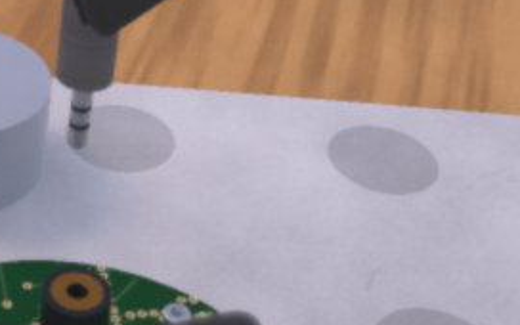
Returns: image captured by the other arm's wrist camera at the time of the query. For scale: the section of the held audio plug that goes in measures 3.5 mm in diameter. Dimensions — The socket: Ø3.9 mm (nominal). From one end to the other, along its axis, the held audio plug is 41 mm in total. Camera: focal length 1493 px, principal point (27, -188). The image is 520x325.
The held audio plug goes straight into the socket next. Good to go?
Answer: No. Move the held audio plug 2.6 mm to the right and 5.1 mm nearer to the camera. Then push it straight in.

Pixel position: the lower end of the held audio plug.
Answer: (76, 145)

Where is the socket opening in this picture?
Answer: (77, 291)

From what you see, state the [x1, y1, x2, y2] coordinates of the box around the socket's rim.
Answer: [65, 283, 88, 299]

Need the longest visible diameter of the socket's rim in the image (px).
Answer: 23 px

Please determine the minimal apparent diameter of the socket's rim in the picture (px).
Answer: 16 px

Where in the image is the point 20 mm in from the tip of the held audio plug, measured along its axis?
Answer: (88, 44)

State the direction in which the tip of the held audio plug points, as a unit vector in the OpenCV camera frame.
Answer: [-0.08, 0.91, 0.41]

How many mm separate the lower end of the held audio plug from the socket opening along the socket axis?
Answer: 26.8 mm

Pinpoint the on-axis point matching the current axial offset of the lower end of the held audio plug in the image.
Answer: (90, 165)

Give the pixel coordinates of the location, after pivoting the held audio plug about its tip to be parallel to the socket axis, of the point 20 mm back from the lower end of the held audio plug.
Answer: (86, 44)

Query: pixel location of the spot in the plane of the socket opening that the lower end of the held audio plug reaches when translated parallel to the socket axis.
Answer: (64, 269)

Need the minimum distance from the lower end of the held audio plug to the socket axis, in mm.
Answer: 5.7 mm
